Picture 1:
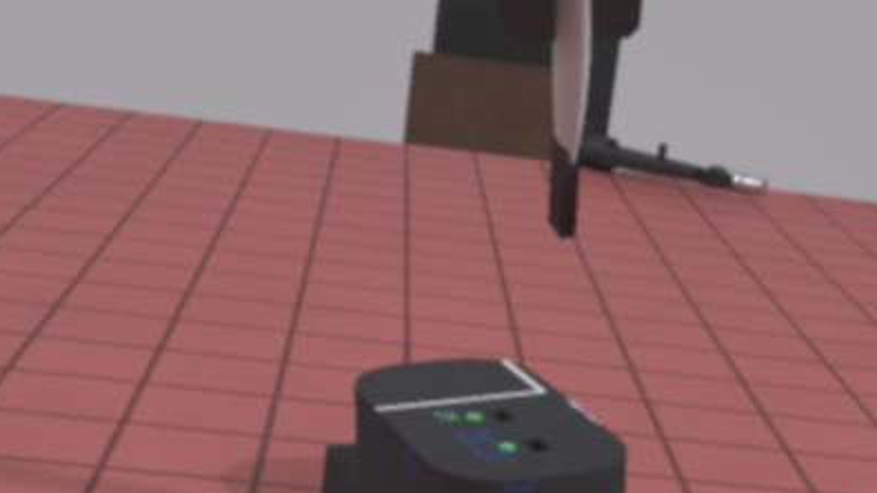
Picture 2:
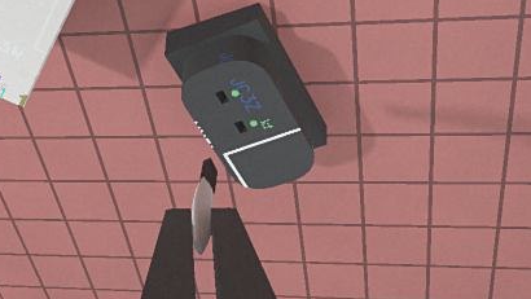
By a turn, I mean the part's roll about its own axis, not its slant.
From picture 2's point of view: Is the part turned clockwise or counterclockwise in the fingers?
Counterclockwise

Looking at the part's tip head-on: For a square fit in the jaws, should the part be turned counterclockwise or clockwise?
Counterclockwise

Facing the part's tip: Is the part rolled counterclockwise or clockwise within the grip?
Clockwise

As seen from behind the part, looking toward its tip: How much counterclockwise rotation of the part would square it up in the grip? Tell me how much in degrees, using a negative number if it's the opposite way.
-25.9

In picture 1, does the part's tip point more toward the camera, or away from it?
Away
